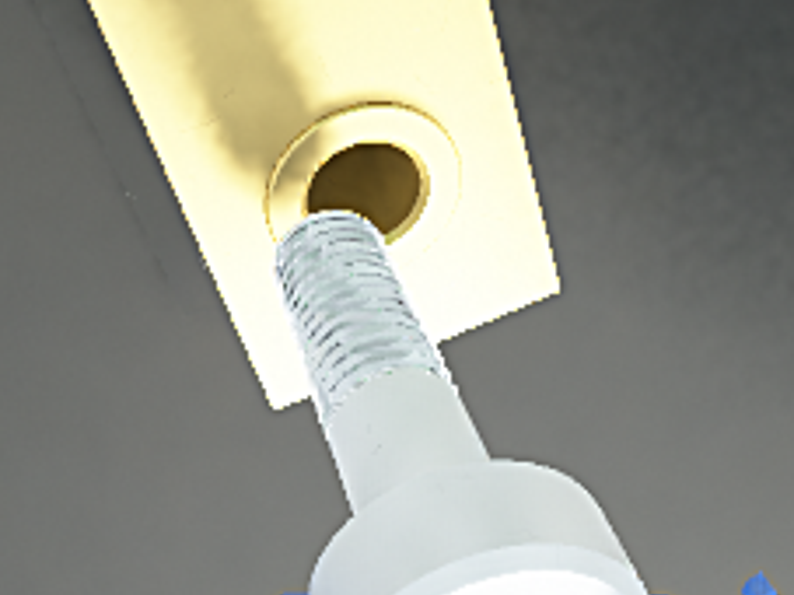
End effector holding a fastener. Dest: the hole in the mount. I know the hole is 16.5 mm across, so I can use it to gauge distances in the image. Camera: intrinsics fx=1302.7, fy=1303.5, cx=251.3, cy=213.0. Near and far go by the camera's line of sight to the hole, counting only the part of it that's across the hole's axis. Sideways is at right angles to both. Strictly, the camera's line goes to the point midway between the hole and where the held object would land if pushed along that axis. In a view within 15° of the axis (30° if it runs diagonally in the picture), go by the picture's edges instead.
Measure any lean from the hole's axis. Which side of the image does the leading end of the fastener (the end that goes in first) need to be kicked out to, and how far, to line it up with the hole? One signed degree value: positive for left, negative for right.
2°
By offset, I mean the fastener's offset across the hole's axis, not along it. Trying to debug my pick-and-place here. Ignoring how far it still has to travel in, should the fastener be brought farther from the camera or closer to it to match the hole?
Closer
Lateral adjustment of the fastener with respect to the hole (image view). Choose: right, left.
Right
